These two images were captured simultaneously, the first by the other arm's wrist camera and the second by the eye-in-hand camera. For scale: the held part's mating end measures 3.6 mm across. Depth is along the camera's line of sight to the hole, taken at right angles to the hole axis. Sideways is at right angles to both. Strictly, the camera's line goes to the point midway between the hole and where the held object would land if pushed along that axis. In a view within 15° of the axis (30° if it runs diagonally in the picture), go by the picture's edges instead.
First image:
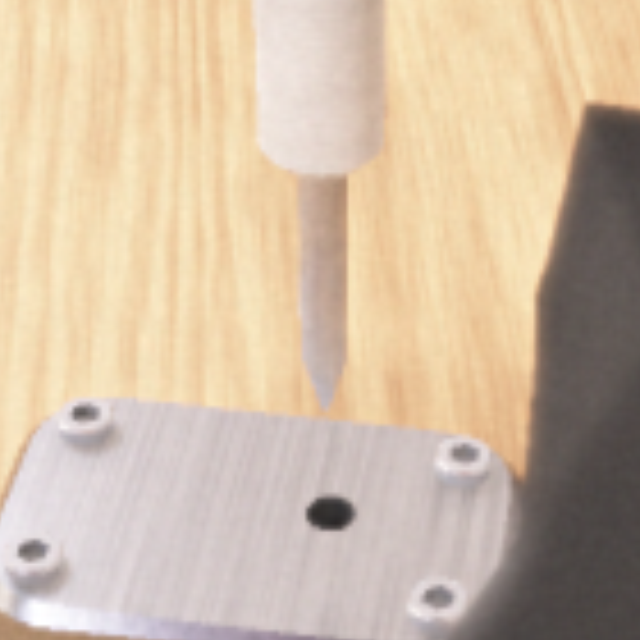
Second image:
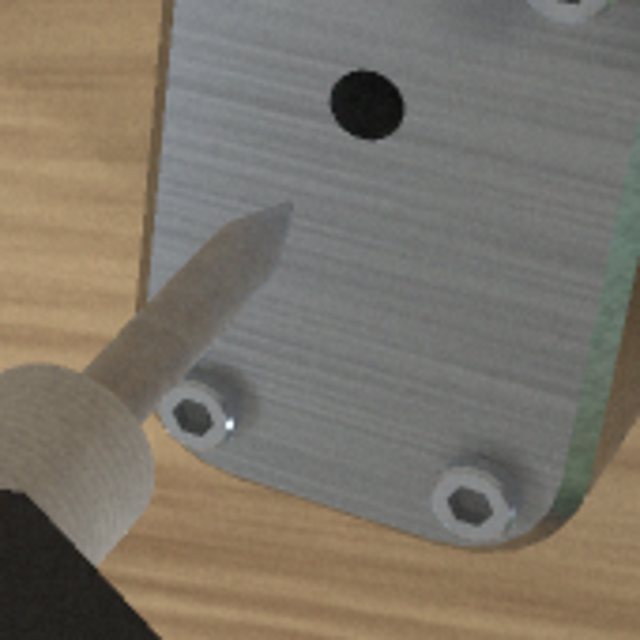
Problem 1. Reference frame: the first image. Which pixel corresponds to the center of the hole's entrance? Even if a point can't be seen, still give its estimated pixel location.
(330, 513)
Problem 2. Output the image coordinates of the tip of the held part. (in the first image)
(325, 408)
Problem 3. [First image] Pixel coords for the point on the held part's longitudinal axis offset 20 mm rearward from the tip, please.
(322, 204)
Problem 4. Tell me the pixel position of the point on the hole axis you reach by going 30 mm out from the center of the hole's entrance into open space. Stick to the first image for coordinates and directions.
(328, 221)
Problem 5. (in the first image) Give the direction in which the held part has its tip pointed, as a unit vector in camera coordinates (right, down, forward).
[0.00, 0.75, 0.66]
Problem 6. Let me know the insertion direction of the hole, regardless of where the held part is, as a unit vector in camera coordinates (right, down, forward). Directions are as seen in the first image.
[-0.01, 0.75, 0.66]
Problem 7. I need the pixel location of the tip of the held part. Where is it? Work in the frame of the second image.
(289, 206)
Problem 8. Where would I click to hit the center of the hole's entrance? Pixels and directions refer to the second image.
(366, 105)
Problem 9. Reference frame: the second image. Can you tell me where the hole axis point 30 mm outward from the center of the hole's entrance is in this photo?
(122, 357)
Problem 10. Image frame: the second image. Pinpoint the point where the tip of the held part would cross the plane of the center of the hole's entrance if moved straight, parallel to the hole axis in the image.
(378, 112)
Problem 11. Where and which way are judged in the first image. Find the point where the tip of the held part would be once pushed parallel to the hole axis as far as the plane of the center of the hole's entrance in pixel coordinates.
(326, 519)
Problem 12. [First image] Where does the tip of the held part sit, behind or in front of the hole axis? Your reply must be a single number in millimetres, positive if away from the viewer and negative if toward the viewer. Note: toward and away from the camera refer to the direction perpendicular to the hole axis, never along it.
-0.7
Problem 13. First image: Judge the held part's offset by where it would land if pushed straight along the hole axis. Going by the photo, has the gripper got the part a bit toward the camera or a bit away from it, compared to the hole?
A bit toward the camera, 0.7 mm.
